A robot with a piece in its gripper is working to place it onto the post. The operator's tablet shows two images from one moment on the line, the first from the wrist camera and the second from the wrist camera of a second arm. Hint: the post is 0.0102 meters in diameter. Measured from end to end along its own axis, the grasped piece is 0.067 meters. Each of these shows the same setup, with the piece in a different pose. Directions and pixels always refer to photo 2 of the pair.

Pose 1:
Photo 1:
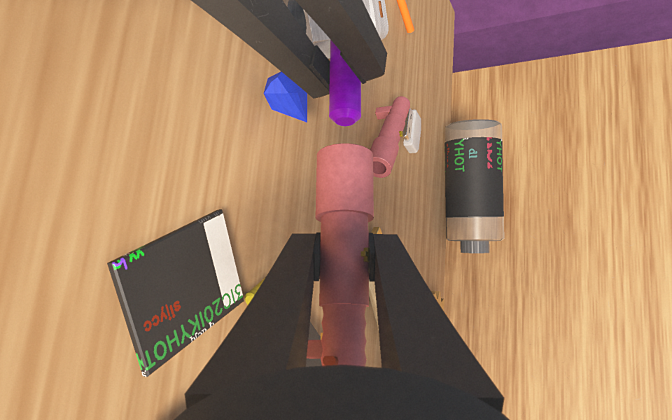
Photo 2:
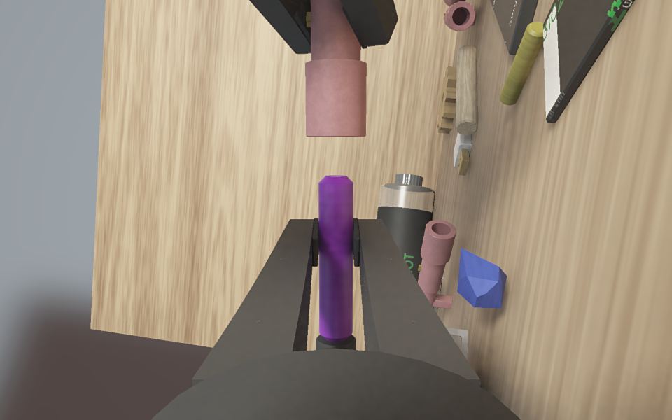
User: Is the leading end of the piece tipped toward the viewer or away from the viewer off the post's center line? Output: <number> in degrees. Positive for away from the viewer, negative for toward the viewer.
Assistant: 0

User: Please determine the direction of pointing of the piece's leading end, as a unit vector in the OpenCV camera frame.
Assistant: [0.00, 0.99, 0.15]

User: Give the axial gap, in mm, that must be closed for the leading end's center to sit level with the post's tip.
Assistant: 11 mm

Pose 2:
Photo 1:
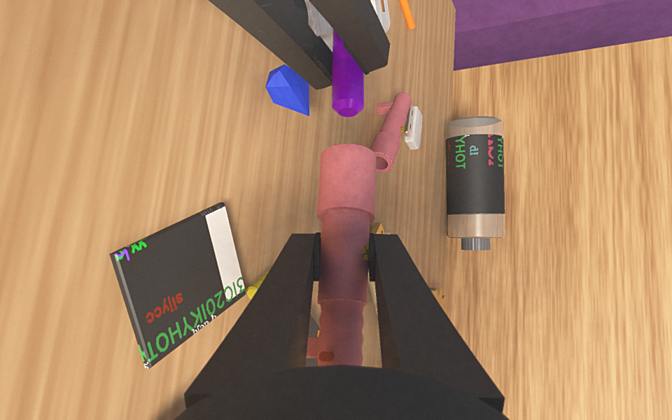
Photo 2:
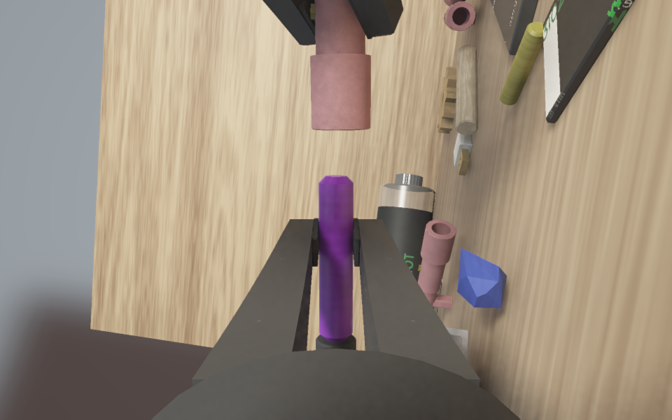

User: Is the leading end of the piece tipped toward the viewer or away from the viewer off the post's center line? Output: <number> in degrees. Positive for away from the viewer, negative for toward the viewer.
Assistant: 5

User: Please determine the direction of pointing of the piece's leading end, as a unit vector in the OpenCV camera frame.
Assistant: [0.01, 0.97, 0.23]

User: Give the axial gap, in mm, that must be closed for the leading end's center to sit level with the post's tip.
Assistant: 13 mm

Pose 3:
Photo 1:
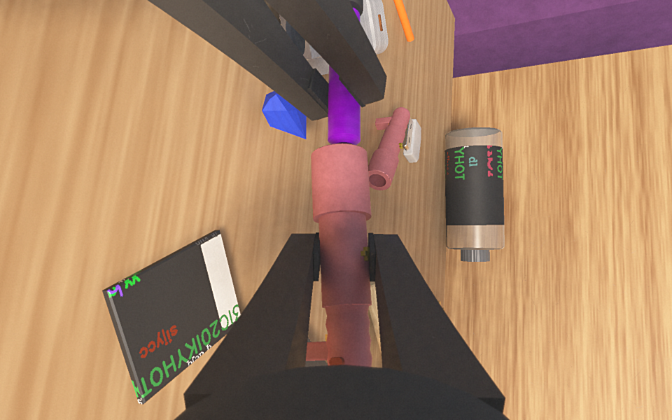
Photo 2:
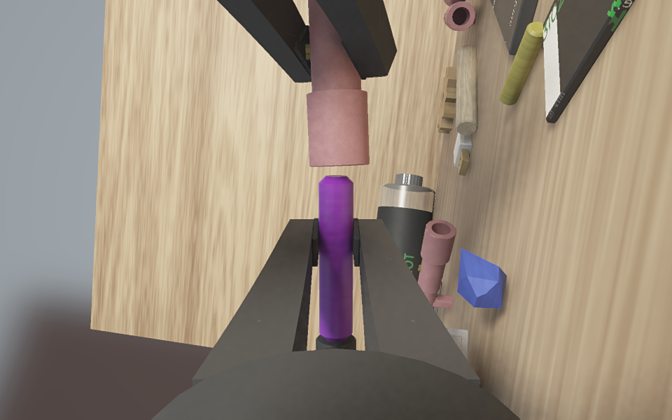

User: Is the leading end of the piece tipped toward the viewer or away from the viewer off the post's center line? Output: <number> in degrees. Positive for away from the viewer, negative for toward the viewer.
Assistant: -2

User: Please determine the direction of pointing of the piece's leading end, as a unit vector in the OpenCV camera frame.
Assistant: [0.04, 0.99, 0.11]

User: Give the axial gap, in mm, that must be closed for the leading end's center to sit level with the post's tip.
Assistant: 3 mm
